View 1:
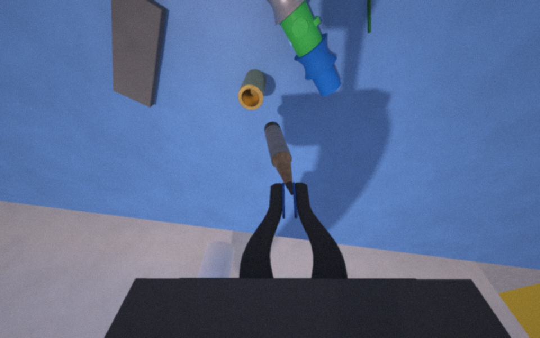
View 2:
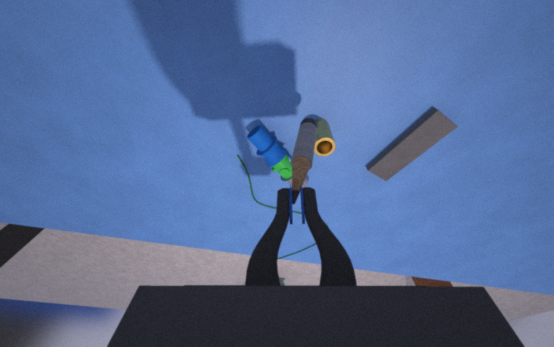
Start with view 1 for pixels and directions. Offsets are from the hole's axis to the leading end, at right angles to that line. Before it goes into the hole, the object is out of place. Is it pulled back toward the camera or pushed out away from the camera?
Pushed out
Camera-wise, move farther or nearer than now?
Nearer
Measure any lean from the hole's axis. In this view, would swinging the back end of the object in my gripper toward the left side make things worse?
No
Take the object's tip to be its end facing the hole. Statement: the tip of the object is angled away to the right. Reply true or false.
false
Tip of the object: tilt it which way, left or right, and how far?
9° to the right
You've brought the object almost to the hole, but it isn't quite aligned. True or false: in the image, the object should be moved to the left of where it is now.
True
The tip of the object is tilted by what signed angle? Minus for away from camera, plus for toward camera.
-7°
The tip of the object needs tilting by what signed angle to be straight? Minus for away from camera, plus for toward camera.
+7°
